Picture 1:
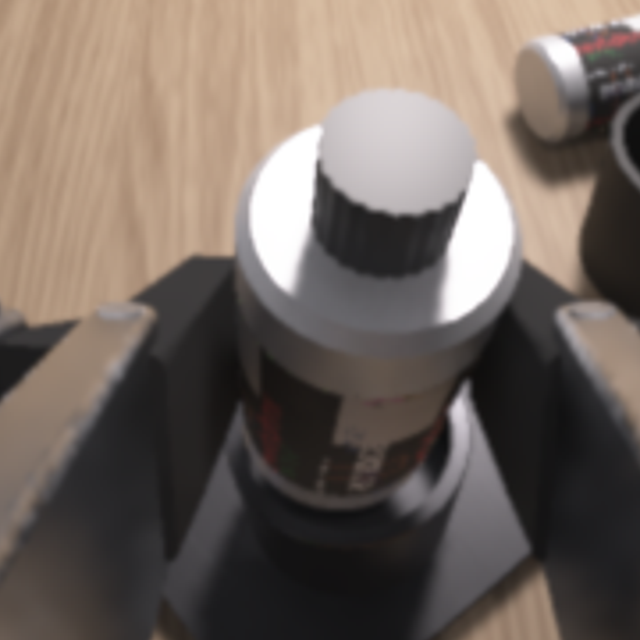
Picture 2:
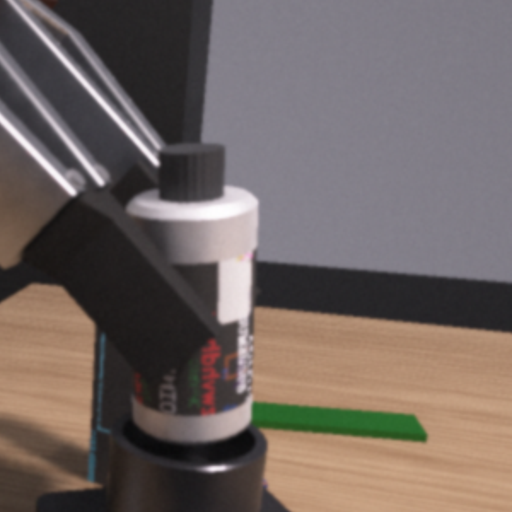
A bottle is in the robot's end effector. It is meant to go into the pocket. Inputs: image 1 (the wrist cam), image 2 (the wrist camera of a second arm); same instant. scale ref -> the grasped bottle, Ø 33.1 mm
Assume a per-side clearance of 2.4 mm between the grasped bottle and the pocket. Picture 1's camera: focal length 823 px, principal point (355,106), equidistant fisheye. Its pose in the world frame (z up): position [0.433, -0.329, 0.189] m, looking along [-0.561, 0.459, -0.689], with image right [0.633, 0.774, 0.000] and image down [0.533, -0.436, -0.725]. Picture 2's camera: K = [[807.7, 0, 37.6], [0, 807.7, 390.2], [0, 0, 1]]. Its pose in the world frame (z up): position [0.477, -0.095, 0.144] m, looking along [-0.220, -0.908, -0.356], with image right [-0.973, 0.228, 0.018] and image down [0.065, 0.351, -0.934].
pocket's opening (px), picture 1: (348,431)
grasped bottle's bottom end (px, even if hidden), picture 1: (336,422)
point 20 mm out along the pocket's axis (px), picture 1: (347,381)
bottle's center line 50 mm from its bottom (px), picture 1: (369,280)
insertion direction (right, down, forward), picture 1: [0.00, 0.72, 0.69]
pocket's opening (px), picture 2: (188,433)
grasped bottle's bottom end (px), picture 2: (191,420)
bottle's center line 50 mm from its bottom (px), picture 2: (191,250)
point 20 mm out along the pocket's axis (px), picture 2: (194,368)
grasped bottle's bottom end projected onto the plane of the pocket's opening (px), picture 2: (190,431)
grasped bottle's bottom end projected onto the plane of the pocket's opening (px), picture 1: (337,430)
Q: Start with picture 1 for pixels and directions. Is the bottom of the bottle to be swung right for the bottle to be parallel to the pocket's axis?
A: yes
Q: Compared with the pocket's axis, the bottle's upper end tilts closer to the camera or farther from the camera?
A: closer
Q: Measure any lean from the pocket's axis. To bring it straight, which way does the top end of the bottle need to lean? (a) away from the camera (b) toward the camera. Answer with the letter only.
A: a
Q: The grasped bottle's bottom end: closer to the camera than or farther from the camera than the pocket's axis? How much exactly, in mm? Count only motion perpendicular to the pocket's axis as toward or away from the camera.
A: farther, 0.1 mm
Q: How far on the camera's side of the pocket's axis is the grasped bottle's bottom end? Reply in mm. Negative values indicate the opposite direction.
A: -0.1
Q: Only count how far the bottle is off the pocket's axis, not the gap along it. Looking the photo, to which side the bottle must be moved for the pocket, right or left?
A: Right
